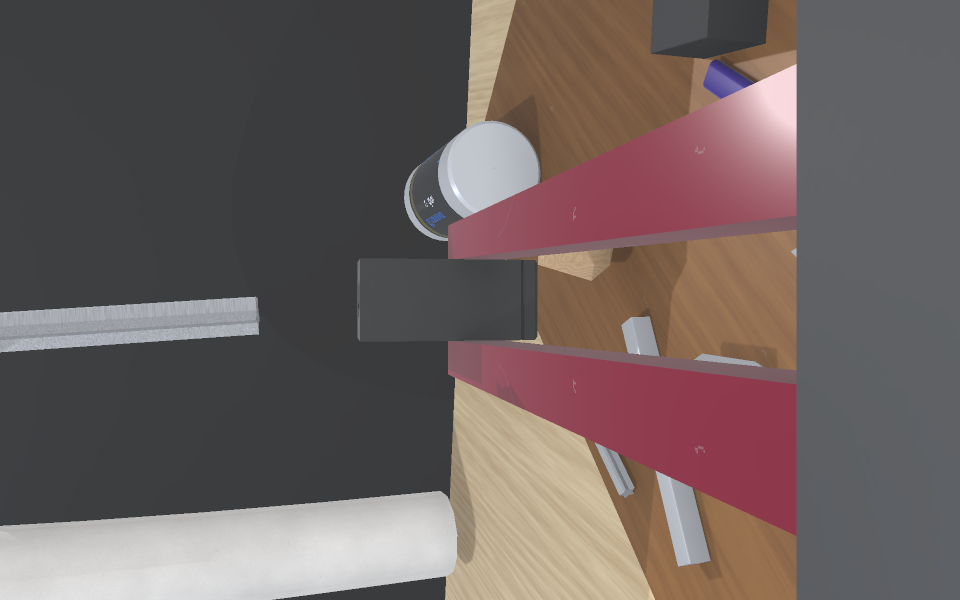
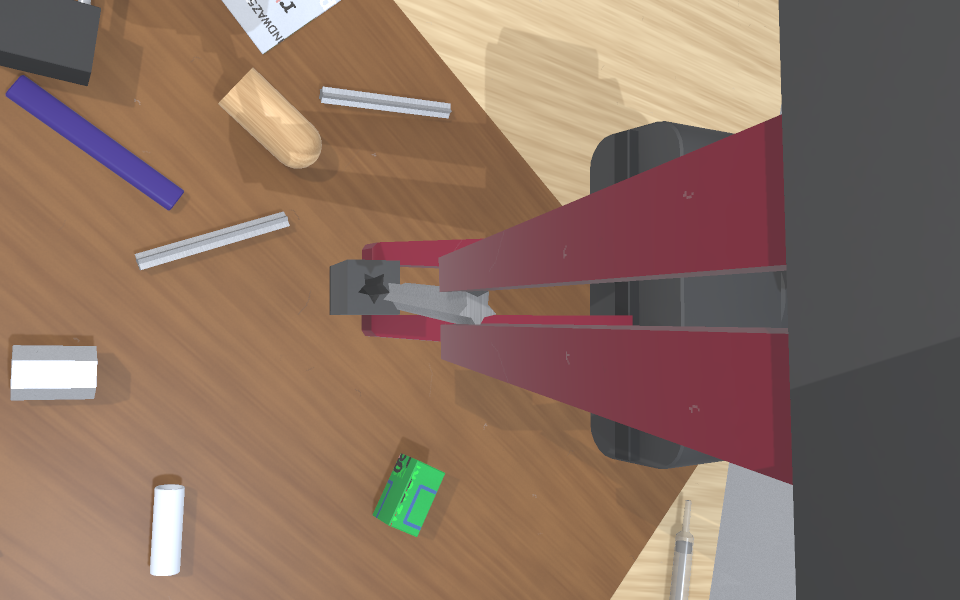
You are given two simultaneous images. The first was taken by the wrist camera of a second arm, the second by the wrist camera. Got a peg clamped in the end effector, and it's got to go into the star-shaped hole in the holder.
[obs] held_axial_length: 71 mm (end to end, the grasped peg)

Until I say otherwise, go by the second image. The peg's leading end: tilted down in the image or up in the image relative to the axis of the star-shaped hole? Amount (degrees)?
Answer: 3.7° up
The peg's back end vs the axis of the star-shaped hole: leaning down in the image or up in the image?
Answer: Down
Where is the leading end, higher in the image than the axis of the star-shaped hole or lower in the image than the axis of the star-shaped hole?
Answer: Lower
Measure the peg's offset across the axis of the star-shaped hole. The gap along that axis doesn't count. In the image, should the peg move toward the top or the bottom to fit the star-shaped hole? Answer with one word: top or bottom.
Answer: top
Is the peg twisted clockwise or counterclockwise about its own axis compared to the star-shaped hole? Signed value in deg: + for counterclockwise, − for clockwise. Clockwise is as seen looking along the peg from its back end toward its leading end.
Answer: +1.7
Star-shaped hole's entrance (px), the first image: (358, 300)
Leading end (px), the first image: (257, 313)
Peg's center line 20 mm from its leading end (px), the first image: (153, 320)
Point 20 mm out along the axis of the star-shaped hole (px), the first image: (260, 300)
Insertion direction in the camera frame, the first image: [0.98, 0.00, 0.18]
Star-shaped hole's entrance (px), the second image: (374, 287)
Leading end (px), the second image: (397, 294)
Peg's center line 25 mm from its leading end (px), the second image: (419, 298)
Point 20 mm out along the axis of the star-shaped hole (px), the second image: (388, 284)
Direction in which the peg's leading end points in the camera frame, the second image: [-0.32, -0.04, 0.94]
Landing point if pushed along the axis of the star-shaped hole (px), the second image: (381, 296)
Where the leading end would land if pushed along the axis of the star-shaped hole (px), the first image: (359, 313)
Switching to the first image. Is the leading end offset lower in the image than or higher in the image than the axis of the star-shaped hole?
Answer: Lower
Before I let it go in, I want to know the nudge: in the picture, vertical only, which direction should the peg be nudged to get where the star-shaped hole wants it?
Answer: Up
